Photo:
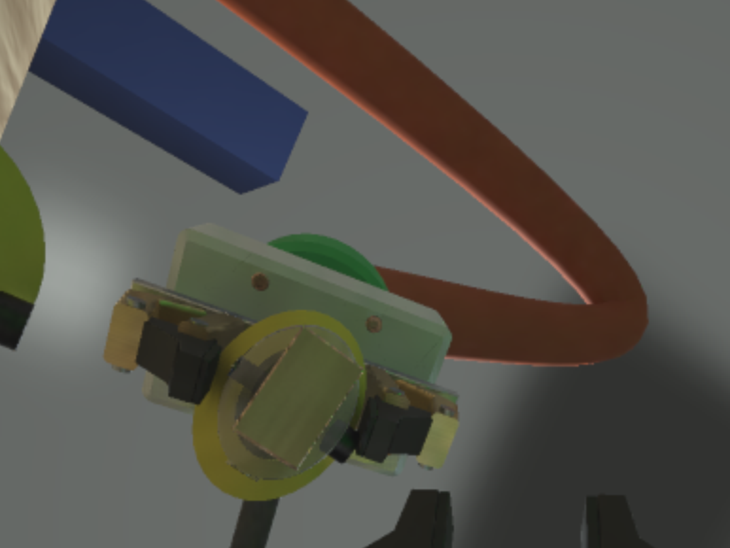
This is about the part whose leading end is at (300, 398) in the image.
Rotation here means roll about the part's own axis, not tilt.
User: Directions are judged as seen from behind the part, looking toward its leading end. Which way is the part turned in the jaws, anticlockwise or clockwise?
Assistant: Anticlockwise
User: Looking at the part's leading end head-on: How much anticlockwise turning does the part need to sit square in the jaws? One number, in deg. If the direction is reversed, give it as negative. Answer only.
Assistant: 16.5
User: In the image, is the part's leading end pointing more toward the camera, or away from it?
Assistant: Toward
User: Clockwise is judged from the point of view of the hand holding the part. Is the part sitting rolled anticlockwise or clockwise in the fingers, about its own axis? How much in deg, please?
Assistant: Anticlockwise, 16.5 degrees
